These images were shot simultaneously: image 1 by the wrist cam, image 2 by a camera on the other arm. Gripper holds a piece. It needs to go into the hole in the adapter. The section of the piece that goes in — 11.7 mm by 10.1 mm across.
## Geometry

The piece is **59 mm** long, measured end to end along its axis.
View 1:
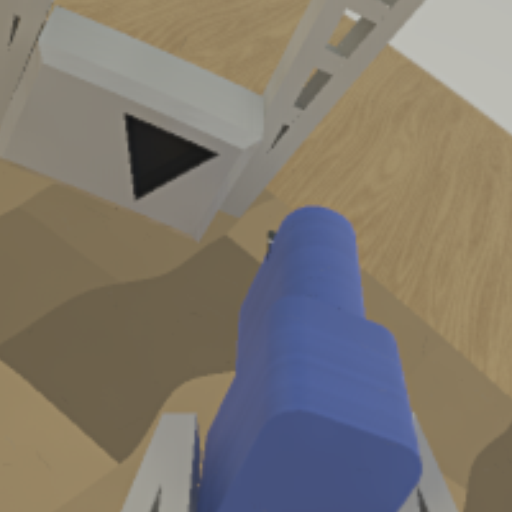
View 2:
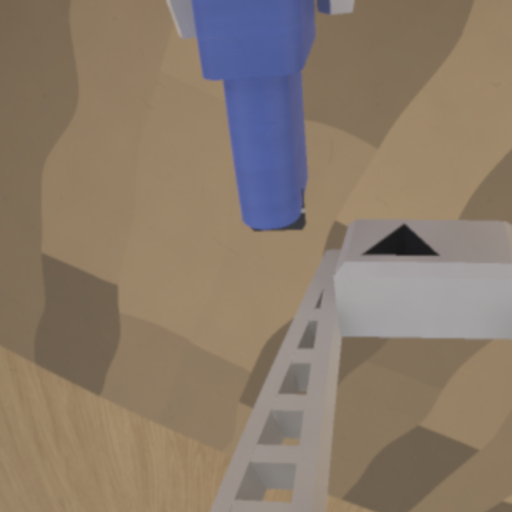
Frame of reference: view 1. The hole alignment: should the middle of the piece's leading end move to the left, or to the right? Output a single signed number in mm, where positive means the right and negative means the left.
-21
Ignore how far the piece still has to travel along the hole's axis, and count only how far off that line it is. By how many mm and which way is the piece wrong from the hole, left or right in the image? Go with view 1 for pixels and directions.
21 mm right
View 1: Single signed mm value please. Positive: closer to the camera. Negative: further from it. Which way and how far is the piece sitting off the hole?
-15
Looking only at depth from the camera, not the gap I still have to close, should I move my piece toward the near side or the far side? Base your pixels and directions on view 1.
Toward the near side.
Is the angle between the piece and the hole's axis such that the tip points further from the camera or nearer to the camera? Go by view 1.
Further
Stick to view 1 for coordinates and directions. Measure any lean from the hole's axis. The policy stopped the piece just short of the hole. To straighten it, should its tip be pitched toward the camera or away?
Its tip should be pitched toward the camera.
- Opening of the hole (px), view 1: (159, 156)
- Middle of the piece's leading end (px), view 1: (295, 257)
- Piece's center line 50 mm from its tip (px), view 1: (299, 472)
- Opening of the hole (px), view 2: (401, 244)
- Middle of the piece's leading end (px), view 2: (279, 222)
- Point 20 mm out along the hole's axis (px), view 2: (398, 145)
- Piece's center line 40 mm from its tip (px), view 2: (261, 29)
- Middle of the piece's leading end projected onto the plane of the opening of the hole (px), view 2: (281, 232)
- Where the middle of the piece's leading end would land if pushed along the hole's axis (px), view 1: (295, 249)
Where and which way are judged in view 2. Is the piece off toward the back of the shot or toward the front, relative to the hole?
Toward the back
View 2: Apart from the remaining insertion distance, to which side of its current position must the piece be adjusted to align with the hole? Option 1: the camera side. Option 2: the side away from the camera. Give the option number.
1
